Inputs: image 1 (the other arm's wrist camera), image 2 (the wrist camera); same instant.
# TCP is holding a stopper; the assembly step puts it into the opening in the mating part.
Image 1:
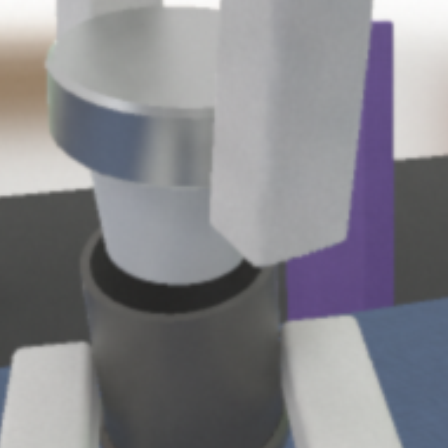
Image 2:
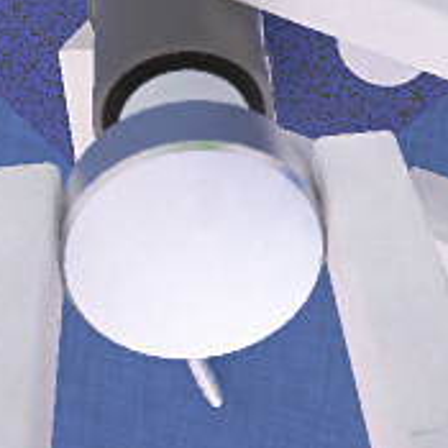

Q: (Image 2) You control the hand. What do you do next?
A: Swing the stopper's rear end 6.9° farther from the camera, pivoting on its leading end. Then guide it straight in.
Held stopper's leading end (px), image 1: (176, 241)
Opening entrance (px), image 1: (178, 254)
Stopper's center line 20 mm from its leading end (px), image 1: (180, 130)
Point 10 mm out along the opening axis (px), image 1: (173, 203)
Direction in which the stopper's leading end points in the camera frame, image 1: [-0.05, 0.90, 0.43]
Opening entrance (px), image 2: (184, 117)
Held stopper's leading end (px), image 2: (185, 127)
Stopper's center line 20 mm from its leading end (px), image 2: (190, 201)
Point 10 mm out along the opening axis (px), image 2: (187, 157)
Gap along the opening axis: 2.5 mm
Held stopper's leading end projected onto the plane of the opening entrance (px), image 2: (184, 117)
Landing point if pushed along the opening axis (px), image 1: (178, 254)
